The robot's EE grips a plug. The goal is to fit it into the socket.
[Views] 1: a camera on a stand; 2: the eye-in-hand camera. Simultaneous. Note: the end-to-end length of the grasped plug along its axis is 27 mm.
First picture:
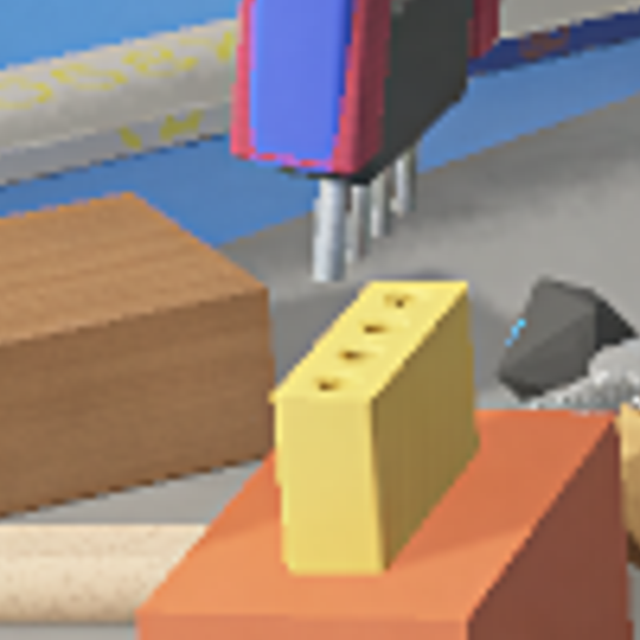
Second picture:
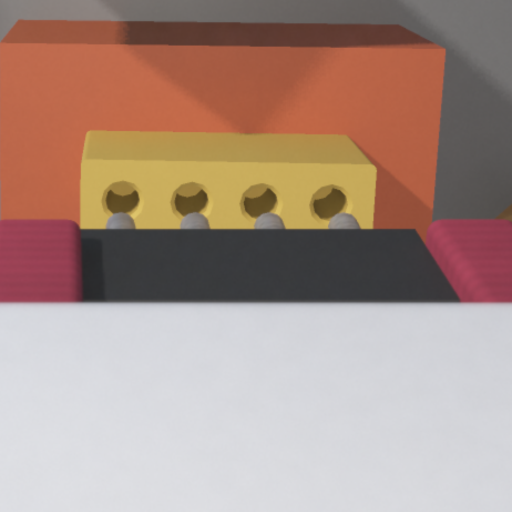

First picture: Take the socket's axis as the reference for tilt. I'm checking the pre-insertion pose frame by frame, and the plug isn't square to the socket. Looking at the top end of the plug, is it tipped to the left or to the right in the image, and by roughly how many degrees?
To the right, about 9°
